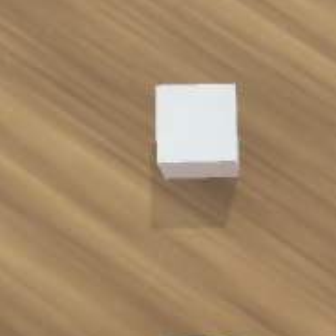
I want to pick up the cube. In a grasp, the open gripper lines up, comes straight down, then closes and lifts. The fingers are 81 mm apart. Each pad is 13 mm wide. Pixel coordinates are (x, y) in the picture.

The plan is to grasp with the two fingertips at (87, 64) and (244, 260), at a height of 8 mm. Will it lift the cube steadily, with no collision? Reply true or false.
false
